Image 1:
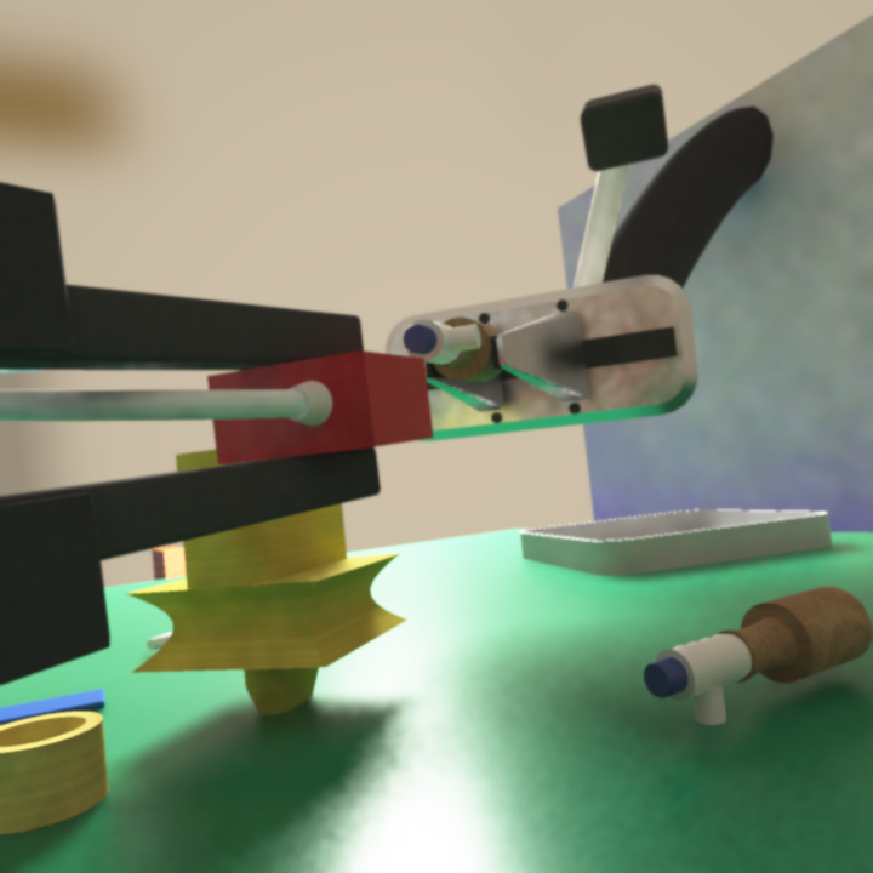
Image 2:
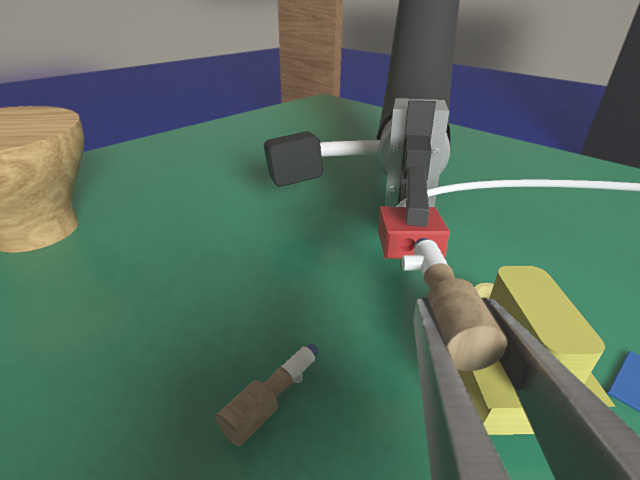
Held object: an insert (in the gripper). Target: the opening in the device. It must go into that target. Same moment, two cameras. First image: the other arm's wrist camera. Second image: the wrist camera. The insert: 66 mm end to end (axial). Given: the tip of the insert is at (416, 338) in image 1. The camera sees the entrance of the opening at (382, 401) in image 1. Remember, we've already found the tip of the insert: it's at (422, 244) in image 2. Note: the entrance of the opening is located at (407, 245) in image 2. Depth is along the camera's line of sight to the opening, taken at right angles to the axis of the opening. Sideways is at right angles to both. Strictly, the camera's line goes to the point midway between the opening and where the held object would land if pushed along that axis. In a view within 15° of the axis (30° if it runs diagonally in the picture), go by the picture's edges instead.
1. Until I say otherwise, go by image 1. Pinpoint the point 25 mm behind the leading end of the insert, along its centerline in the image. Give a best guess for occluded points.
(444, 345)
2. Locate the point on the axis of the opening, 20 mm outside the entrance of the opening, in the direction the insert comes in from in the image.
(414, 401)
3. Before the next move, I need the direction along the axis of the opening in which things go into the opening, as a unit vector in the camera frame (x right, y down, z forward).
[-0.34, 0.05, -0.94]
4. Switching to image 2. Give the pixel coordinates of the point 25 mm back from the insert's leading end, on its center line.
(438, 275)
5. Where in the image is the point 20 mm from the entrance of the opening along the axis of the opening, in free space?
(414, 265)
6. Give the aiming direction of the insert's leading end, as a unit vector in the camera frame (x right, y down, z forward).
[-0.03, -0.49, 0.87]
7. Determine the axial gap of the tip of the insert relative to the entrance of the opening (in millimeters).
27 mm
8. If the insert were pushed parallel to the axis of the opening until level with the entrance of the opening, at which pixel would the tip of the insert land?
(411, 218)
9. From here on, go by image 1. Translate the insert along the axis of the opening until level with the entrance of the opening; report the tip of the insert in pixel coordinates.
(373, 330)
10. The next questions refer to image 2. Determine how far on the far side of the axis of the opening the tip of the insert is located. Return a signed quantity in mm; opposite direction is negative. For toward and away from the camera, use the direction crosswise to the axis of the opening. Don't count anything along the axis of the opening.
-14
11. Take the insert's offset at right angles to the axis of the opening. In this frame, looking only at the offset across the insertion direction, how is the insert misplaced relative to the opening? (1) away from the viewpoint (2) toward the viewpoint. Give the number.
2
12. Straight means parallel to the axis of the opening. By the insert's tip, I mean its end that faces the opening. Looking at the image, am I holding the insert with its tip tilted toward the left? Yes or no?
Yes
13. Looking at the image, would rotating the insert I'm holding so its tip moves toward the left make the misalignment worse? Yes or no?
Yes
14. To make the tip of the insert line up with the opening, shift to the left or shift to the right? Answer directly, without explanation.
Left
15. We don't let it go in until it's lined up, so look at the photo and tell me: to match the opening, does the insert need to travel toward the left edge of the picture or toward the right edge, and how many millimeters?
Toward the left edge, 7 mm
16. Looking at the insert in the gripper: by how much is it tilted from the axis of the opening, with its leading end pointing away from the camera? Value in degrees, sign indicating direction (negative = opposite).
-1
